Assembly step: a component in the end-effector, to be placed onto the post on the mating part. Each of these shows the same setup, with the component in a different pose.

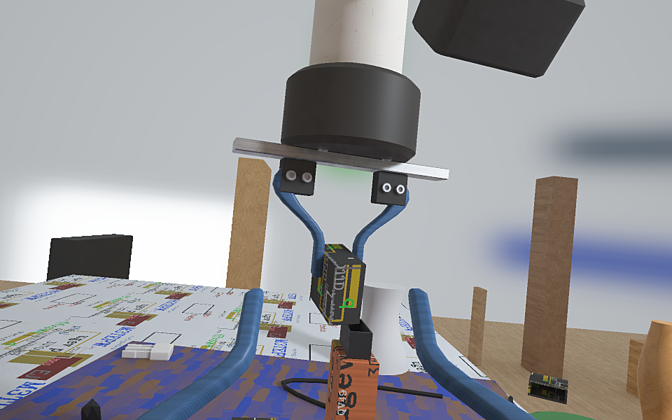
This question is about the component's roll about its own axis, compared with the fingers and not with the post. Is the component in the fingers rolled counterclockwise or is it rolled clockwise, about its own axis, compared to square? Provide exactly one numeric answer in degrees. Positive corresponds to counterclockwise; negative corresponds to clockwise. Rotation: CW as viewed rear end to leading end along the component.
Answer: 0

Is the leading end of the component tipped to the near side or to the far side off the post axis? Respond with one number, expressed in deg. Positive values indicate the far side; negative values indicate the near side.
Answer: 12

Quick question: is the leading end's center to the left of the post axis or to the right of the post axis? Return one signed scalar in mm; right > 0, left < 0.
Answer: -12.7

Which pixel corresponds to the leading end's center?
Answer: (333, 309)

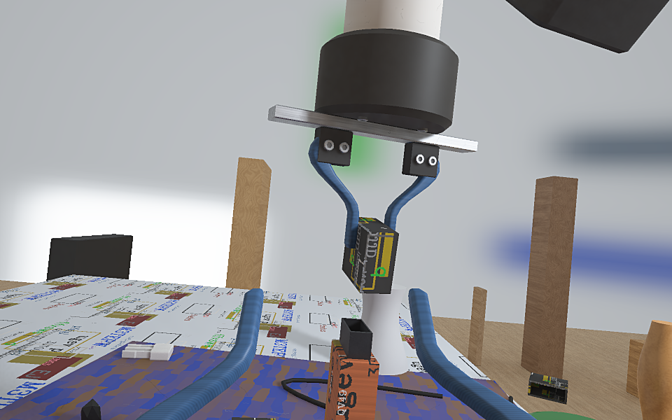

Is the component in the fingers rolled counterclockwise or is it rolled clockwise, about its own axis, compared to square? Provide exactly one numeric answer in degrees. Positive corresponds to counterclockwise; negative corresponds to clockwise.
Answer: -9

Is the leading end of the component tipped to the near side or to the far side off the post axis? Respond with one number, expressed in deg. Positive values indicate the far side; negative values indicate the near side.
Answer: 11

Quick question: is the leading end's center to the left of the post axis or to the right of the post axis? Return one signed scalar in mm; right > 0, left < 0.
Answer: 2.3

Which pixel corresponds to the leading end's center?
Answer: (364, 281)

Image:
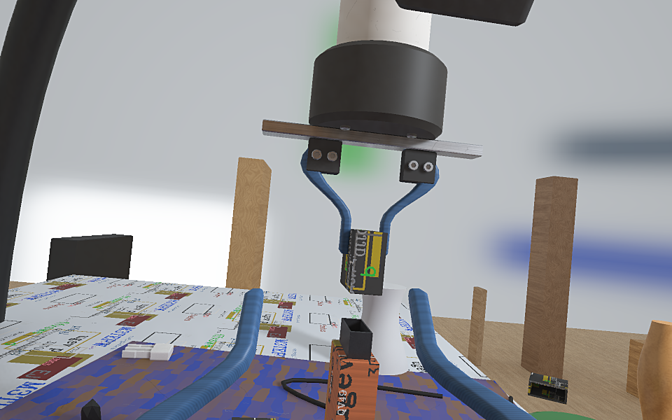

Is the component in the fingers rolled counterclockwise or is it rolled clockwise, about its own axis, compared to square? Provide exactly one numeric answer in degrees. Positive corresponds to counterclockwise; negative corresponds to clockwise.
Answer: 0

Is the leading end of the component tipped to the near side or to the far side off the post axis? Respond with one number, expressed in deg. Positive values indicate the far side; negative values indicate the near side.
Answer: 0

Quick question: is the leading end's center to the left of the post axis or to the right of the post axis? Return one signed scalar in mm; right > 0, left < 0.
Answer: 0.0

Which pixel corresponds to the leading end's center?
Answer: (359, 288)

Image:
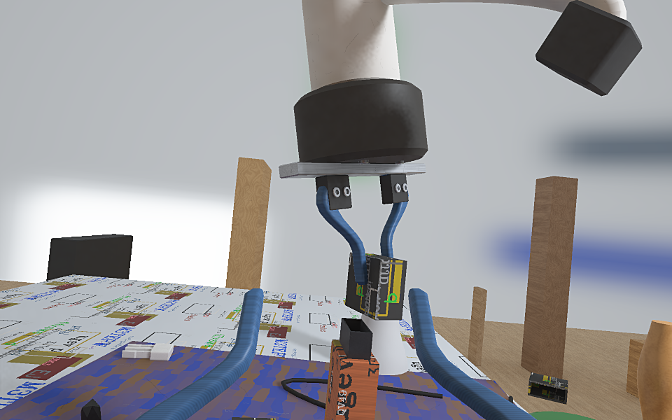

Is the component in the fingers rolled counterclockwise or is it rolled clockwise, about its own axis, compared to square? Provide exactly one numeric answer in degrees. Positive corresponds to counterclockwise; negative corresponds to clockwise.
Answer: -27

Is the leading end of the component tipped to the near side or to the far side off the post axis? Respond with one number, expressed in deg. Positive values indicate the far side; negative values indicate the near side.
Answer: 0

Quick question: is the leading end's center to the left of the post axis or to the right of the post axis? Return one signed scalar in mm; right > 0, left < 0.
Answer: 7.7

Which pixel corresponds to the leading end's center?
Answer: (371, 312)

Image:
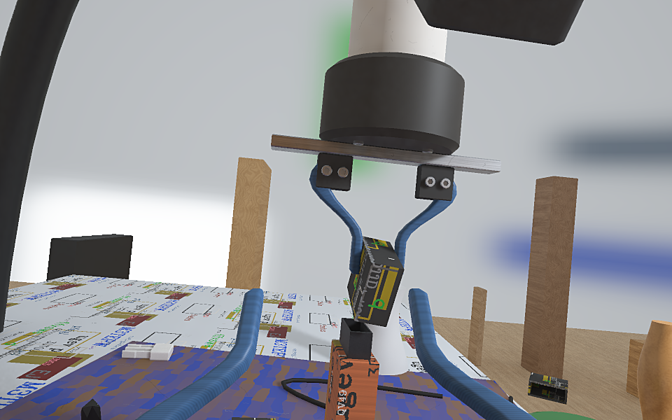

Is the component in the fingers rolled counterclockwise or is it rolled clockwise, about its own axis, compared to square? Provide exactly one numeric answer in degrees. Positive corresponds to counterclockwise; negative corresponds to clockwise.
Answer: -1

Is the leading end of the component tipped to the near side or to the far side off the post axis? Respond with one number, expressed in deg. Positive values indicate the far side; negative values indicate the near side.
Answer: 16

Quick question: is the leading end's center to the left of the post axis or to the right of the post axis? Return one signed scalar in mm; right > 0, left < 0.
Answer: 3.7

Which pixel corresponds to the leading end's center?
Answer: (365, 306)

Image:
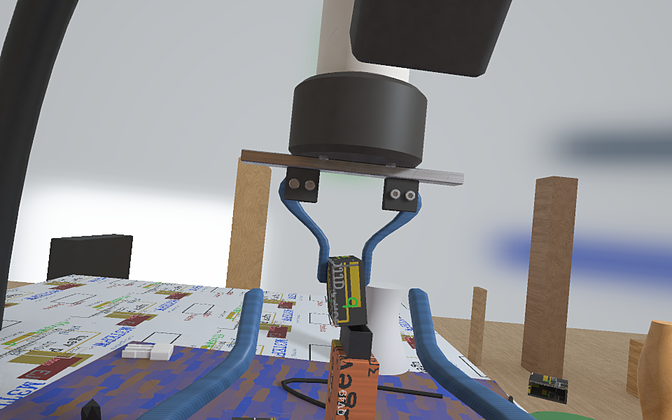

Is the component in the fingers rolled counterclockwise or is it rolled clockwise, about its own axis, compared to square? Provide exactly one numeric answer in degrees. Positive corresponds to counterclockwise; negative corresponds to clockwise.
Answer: 0

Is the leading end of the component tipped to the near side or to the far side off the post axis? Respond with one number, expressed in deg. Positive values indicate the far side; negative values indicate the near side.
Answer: 1

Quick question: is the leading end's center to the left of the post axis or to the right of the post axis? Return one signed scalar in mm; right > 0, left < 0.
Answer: -5.5

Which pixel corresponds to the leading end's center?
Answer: (346, 317)
